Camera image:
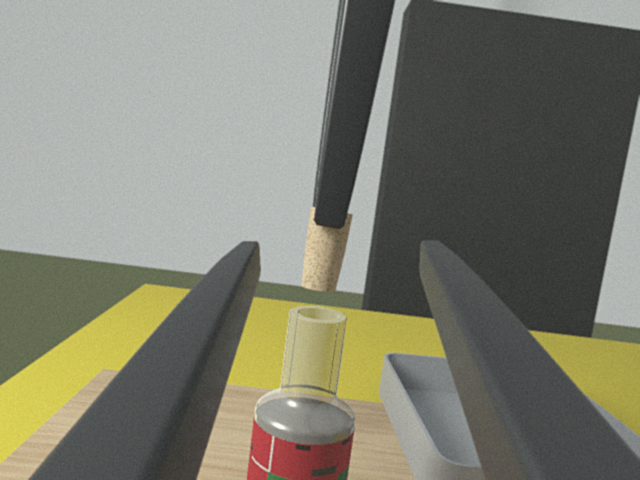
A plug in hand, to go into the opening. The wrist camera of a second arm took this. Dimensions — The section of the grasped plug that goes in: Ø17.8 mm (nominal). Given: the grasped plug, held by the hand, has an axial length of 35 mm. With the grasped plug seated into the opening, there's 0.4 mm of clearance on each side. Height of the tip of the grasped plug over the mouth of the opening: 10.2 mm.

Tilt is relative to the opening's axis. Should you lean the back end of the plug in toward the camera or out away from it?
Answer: toward
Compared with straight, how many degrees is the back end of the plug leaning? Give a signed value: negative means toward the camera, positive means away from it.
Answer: +6°
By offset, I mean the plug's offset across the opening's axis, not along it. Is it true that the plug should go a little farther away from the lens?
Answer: No
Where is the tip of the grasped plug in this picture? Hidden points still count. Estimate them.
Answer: [318, 288]
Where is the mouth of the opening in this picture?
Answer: [318, 313]
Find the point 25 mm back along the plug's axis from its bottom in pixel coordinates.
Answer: [328, 232]
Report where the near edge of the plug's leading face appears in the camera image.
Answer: [318, 290]
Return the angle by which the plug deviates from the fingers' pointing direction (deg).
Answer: 0°
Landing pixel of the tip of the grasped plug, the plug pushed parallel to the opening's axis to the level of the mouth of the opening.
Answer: [315, 310]
